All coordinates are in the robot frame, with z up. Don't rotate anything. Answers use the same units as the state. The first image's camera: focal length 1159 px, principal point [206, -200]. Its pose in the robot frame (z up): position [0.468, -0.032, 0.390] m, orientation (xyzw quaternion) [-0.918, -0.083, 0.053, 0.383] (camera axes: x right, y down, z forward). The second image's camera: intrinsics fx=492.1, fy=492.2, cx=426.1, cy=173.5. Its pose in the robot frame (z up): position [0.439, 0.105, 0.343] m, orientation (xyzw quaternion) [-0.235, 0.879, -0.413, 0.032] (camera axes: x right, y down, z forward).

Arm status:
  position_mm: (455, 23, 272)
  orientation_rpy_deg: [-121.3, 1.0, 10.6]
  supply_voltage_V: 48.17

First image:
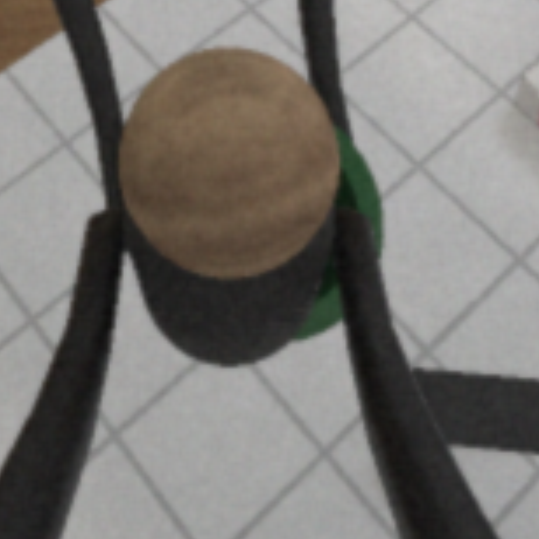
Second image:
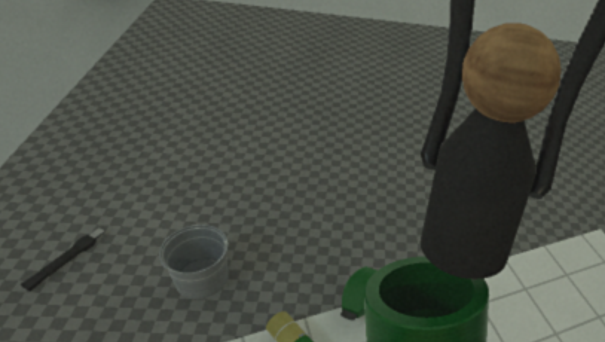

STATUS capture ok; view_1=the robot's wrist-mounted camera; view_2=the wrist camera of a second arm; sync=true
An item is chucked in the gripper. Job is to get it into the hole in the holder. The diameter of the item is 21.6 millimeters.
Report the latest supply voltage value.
48.17 V
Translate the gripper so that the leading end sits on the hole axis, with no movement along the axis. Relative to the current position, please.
(6, 9, 1)
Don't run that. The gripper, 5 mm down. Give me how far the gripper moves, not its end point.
(0, 0, -5)
